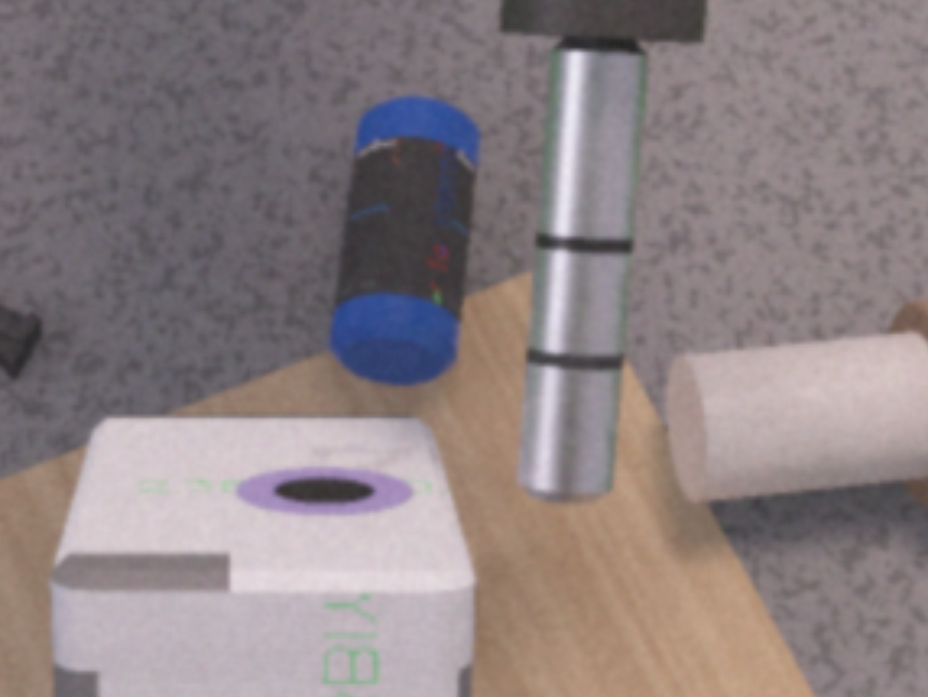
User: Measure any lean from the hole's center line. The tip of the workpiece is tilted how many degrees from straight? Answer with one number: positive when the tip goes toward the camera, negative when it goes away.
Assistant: +5°
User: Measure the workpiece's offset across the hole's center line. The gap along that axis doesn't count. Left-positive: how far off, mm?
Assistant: -16 mm
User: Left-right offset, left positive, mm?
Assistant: -16 mm
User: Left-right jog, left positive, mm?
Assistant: 16 mm
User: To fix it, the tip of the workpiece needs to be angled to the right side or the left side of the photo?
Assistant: It needs to be angled to the right side.
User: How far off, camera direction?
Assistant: 4 mm too close to the camera.
